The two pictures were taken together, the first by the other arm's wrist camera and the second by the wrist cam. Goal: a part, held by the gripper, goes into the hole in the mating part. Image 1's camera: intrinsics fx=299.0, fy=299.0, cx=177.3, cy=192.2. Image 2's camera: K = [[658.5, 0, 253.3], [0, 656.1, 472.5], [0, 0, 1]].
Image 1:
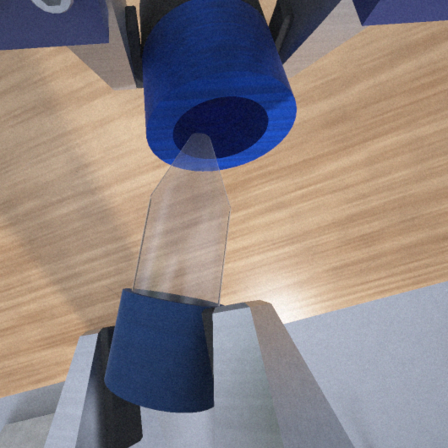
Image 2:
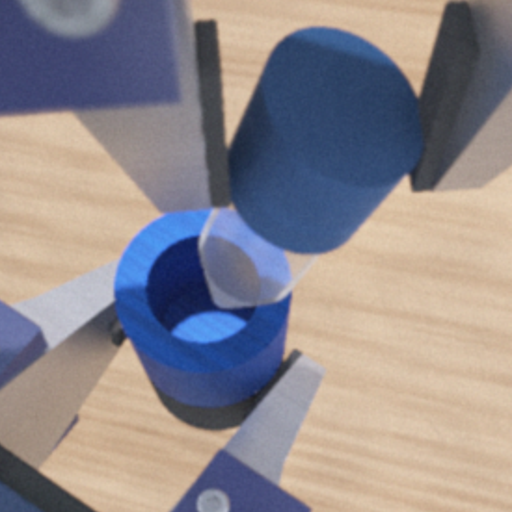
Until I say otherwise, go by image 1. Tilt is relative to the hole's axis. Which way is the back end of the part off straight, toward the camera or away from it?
Away from the camera, by 9°.

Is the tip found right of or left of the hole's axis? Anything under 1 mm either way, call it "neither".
left

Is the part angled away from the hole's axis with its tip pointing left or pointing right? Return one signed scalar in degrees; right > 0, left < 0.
17

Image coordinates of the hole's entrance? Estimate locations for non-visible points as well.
[220, 132]

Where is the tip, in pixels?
[200, 137]

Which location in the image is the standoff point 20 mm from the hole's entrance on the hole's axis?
[239, 229]

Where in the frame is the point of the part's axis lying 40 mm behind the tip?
[164, 367]

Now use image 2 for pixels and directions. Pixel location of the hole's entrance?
[203, 287]

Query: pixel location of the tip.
[223, 297]

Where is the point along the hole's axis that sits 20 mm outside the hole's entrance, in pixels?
[191, 217]

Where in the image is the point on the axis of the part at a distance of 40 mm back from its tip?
[336, 123]

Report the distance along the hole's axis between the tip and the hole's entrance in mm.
0.7 mm

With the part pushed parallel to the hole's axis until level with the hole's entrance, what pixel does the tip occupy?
[223, 299]

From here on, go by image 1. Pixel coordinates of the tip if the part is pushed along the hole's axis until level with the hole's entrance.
[200, 134]

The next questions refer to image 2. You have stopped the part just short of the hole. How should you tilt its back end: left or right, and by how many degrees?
Left, 19°

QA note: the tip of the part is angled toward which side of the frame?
Left
